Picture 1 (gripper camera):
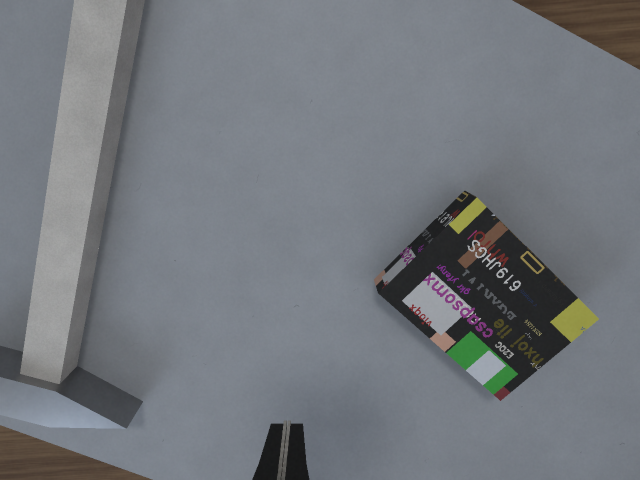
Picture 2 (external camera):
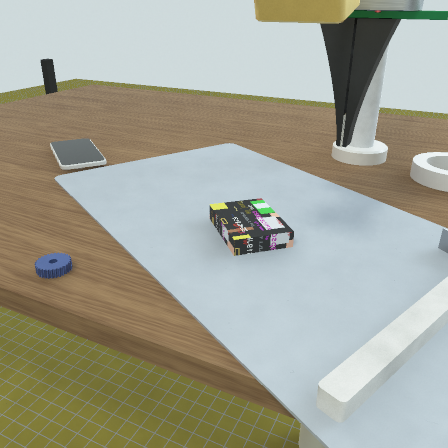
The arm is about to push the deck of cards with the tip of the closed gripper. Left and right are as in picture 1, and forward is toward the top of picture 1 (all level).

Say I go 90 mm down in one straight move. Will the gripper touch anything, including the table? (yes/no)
no
